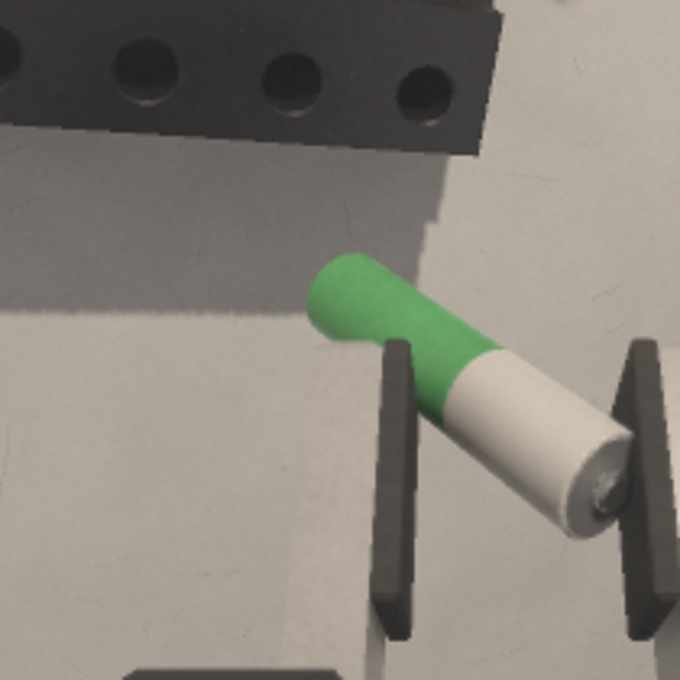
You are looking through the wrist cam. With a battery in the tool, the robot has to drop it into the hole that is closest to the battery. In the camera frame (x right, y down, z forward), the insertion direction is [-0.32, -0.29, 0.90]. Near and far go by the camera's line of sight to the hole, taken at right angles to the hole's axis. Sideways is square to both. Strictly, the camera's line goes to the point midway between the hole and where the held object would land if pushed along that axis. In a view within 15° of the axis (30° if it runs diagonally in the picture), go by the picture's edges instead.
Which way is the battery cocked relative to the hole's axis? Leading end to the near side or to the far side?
near side
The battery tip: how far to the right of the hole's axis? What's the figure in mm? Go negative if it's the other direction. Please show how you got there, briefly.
Leading end at [343, 293], hole at [293, 84]
Gap along the axis ≈ 83.7 mm
Pushed straight in, it lands at [256, 98]
Its miss has a component of 39.2 px left
Scale that way ≈ 5.24 px/mm
Offset = 39.2 / 5.24 = 7.5 mm
Answer: -7.5
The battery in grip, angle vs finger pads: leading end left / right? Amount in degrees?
39° left
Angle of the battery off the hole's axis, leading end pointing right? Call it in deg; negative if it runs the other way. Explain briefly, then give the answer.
Leading end at [343, 293]
30 mm back along its center line: [504, 412]
If it were straight, that would be at [407, 437]
The difference has a component of 97.9 px right
At about 10.57 px/mm, that's 97.9 / 10.57 = 9.3 mm
Its rear end leans asin(9.3 / 30) = 18° that way, so its leading end points left
Answer: -18
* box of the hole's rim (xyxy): [263, 55, 322, 112]
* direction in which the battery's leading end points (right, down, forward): [-0.62, -0.26, 0.74]
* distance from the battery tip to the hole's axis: 7.5 mm
